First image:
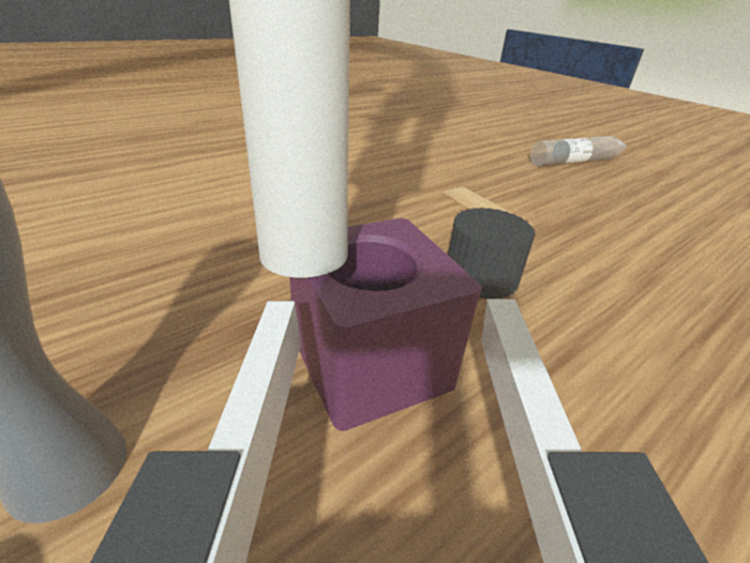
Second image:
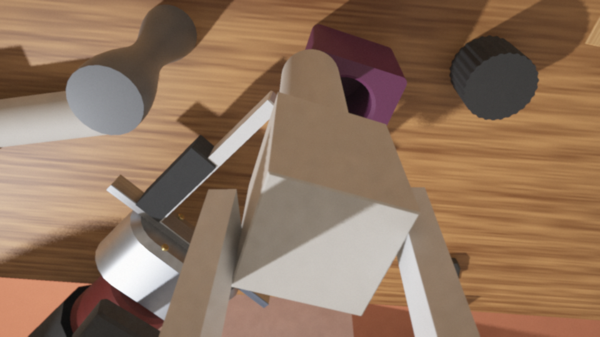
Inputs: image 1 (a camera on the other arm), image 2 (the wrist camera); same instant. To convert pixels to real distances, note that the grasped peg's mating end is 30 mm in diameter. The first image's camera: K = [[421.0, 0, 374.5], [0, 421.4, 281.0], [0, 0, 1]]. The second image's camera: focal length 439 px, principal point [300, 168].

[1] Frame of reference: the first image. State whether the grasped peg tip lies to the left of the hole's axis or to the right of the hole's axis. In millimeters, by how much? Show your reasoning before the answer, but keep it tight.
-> Tip at [304, 254], hole at [372, 260]
Gap along the axis ≈ 0.9 mm
Pushed straight in, it lands at [304, 256]
Its miss has a component of 68.0 px to the left
Scale that way ≈ 2.85 px/mm
Offset = 68.0 / 2.85 = 23.9 mm
Final answer: left, 23.9 mm
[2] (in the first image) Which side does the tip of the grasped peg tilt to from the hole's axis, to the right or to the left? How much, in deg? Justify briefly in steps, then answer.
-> Tip at [304, 254]
50 mm back along its center line: [296, 100]
If it were straight, that would be at [297, 102]
The difference has a component of 2.3 px to the left
At about 3.58 px/mm, that's 2.3 / 3.58 = 0.6 mm
Its tail end leans asin(0.6 / 50) = 1° that way, so its tip points to the right
Final answer: right, 1 deg
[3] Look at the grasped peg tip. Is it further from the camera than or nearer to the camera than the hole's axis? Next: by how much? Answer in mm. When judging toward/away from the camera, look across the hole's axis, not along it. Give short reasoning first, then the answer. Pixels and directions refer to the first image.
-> The first image: tip at [304, 254], hole at [372, 260]
The second image: tip at [310, 78], hole at [342, 106]
Let g be the gap along the axis, d the offset away from the first image's camera, and s the offset to the right in the first image
s ≈ -23.8 mm
In the first image it looks 0.4 mm out along the axis: 0.84 g + 0.54 d + 0.05 s = 0.4
In the second image it looks -16.9 mm out along the axis: 0.43 g - 0.59 d + 0.69 s = -16.9
Solving: g = 0.9 mm, d = 1.5 mm
Final answer: further, 1.5 mm
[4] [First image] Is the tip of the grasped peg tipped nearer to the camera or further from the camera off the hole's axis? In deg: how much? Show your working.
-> If it were straight, the grasped peg would be seen about 58° from end-on
It's seen about 61° from end-on
Its tail end leans 61 - 58 = 3° further from the camera, so its tip points nearer to the camera
Final answer: nearer, 3 deg
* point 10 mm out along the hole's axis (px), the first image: [373, 235]
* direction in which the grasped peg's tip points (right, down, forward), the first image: [-0.04, 0.84, 0.54]
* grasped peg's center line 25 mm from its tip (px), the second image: [311, 95]
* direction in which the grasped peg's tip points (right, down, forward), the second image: [0.00, -0.51, 0.86]
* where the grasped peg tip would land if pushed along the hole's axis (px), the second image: [310, 77]
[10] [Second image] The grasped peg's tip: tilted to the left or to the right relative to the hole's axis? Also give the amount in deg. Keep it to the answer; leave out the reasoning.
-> left, 1 deg
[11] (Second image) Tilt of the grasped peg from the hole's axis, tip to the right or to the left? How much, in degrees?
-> left, 1 deg
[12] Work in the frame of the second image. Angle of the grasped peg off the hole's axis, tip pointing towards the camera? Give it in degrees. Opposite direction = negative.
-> -3
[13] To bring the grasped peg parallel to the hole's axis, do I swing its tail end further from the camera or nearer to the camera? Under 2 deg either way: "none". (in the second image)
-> further
